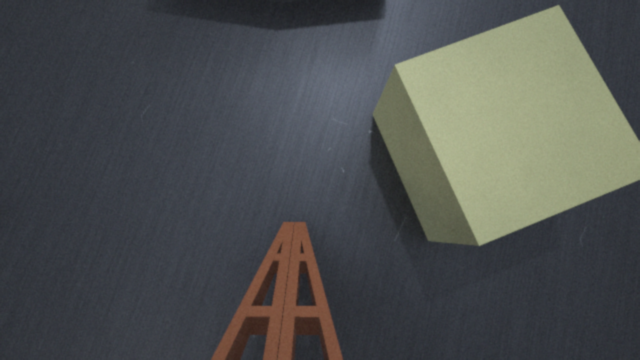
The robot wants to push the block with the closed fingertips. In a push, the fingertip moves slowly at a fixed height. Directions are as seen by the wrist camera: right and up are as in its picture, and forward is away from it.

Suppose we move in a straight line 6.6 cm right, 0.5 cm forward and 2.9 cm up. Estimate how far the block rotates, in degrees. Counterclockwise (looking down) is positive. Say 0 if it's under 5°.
0
